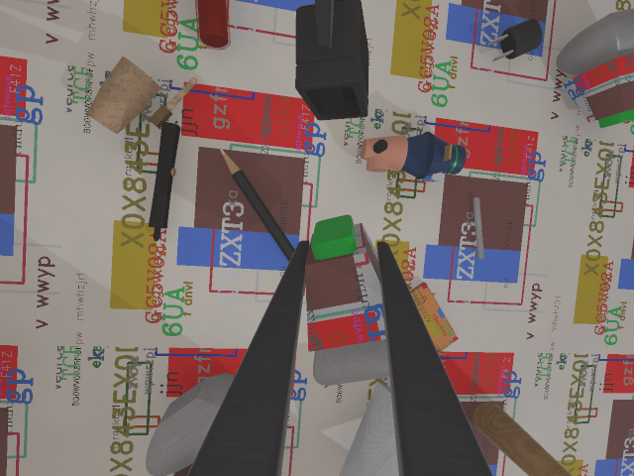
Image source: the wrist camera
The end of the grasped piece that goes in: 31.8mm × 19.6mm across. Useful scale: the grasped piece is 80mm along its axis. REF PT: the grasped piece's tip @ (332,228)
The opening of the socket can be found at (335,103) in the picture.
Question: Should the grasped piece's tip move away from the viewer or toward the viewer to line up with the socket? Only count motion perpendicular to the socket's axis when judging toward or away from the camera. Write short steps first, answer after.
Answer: Leading end at (332,228), socket at (335,103)
Gap along the axis ≈ 55.9 mm
Pushed straight in, it lands at (333,110)
Its miss has a component of 6.3 px away from the viewer
Scale that way ≈ 0.87 px/mm
Offset = 6.3 / 0.87 = 7.2 mm
Final answer: Toward
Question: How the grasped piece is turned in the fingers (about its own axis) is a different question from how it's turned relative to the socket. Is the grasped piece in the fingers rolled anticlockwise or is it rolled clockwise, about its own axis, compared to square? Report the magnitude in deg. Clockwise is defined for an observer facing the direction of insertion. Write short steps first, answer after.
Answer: Across its leading end, its midline runs from (313,232) to (351,223)
Square in the fingers, that would run from (313,232) to (351,223)
So it's rolled about 0°
Final answer: 0 deg
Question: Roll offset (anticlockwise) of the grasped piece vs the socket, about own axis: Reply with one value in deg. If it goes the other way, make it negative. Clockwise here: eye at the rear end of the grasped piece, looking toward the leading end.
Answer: -7
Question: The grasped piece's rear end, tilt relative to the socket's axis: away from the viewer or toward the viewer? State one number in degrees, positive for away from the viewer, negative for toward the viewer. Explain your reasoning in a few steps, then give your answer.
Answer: If it were straight, the grasped piece would be seen about 89° from end-on
It's seen about 110° from end-on
Its rear end leans 110 - 89 = 21° away from the viewer, so its leading end points toward the viewer
Final answer: 21
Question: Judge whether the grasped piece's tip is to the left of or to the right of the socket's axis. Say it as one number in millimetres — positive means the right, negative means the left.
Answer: -0.8
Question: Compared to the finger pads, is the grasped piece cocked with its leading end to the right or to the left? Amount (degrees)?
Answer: Left, 14 deg
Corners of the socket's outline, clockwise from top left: (304,90), (352,85), (361,115), (322,118)
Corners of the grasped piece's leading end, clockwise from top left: (316,221), (350,213), (352,236), (310,245)
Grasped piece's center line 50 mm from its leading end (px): (355,312)
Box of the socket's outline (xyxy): [304, 85, 361, 118]
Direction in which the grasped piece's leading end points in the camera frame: [-0.26, -0.89, -0.37]
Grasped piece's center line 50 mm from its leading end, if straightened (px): (331,332)
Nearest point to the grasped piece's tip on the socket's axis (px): (334,227)
